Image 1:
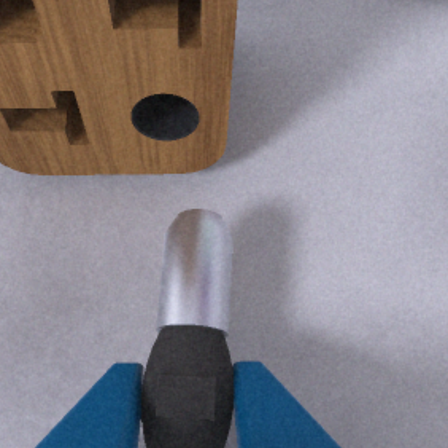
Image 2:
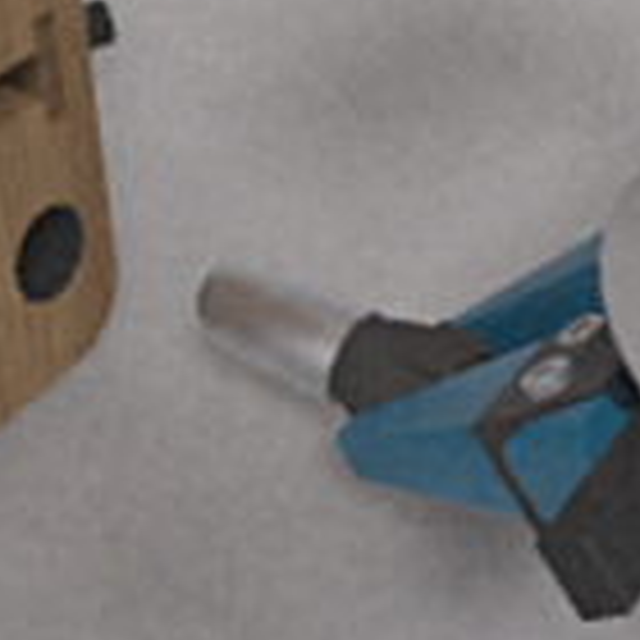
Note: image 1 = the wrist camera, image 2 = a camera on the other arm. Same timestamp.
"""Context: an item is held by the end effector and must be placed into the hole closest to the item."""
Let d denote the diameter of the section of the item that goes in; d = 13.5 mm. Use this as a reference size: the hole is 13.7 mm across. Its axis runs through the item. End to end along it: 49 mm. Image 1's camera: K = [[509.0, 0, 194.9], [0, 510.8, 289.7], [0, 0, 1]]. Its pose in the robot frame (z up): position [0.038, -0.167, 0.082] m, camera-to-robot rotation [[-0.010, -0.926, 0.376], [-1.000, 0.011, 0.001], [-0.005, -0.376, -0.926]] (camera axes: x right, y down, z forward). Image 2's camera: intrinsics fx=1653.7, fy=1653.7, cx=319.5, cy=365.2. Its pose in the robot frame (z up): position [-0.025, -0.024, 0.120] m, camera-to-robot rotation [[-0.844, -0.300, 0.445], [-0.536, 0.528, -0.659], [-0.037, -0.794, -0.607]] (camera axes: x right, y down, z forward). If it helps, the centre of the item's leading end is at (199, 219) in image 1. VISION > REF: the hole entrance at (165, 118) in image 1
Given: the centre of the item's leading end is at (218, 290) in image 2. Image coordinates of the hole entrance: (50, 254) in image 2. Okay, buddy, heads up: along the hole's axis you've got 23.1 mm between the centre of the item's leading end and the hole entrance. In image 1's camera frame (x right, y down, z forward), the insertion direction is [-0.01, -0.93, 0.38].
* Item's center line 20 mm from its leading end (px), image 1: (193, 317)
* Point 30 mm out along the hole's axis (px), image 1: (163, 245)
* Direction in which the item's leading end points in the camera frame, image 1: [0.07, -0.95, 0.30]
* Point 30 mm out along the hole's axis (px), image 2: (229, 317)
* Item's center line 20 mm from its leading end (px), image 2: (338, 349)
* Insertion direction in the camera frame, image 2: [-0.84, -0.30, 0.45]
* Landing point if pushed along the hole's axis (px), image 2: (84, 244)
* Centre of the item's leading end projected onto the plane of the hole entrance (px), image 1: (198, 126)
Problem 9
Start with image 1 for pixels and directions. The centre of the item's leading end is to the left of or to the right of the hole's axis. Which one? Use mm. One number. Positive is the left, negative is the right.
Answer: -7.1
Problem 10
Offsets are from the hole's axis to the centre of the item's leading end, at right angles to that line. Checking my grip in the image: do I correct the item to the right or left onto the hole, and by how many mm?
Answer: Left, 7.1 mm
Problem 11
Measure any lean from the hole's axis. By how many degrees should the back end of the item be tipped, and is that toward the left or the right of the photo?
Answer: 4°, toward the right.
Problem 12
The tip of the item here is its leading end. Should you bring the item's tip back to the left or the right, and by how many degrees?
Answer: The left, 4°
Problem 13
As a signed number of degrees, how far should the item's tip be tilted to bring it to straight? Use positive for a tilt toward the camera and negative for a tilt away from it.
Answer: -5°
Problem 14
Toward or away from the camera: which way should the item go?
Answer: Toward the camera
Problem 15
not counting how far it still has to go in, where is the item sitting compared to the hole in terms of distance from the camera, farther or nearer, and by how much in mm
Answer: farther, 2.2 mm
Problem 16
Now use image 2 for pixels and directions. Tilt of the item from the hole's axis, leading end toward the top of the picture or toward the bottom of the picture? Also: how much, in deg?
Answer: Up, 7°
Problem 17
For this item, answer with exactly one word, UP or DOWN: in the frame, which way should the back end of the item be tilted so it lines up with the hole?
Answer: UP
